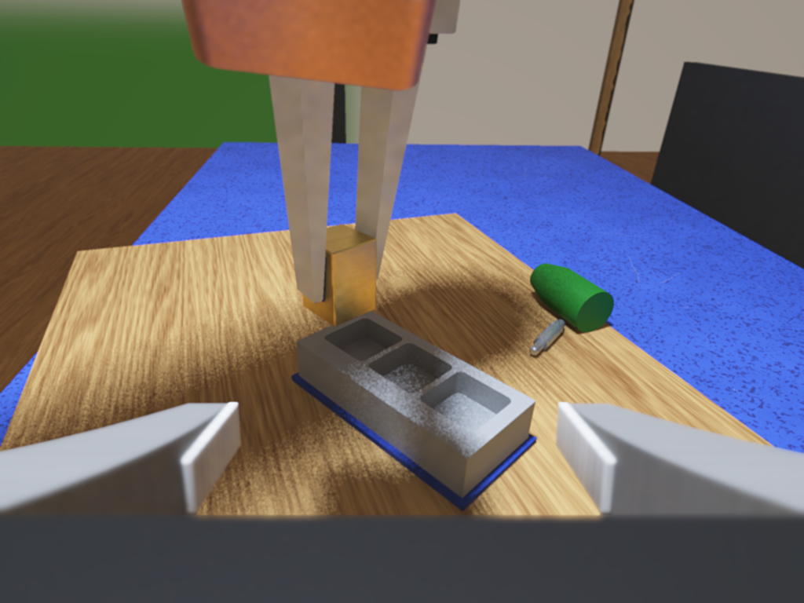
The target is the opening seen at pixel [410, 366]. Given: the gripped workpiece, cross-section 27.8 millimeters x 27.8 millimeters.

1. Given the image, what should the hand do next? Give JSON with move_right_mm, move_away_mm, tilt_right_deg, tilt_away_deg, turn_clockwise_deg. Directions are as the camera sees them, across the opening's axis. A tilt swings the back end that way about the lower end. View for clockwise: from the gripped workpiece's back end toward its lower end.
{"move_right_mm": 36.6, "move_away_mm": -24.8, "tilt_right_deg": 0, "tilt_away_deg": 0, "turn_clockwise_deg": -2}
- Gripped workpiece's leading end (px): [339, 307]
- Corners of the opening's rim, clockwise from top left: [365, 365], [409, 341], [455, 367], [411, 395]
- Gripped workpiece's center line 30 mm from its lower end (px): [338, 255]
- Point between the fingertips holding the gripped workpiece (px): [338, 286]
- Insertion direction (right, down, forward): [-0.03, 0.87, 0.49]
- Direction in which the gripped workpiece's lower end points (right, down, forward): [-0.03, 0.87, 0.49]
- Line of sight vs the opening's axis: 54°
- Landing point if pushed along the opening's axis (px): [340, 338]
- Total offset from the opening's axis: 44.2 mm
